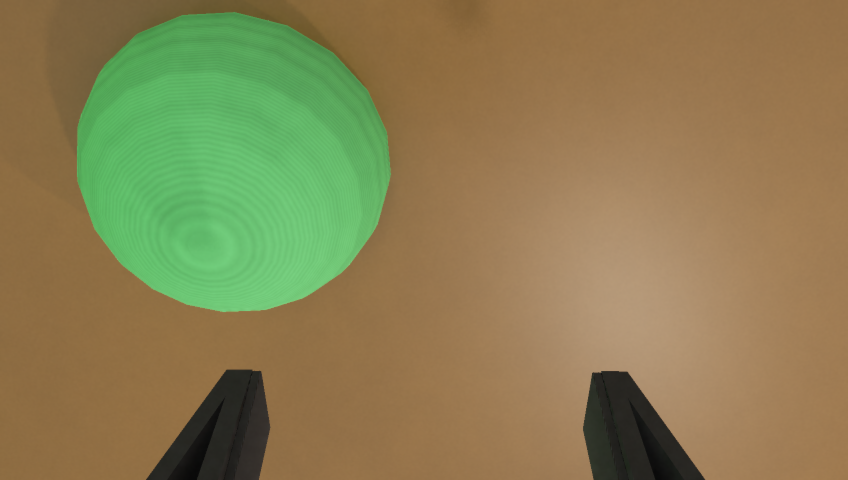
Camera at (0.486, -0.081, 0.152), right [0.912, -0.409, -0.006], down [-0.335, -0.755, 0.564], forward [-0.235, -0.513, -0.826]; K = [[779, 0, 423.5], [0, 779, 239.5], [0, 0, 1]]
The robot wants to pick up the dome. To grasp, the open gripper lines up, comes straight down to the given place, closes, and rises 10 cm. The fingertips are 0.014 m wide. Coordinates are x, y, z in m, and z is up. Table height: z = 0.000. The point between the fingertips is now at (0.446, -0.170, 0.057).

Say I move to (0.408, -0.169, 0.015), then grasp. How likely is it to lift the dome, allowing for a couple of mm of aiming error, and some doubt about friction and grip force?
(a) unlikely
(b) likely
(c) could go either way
a
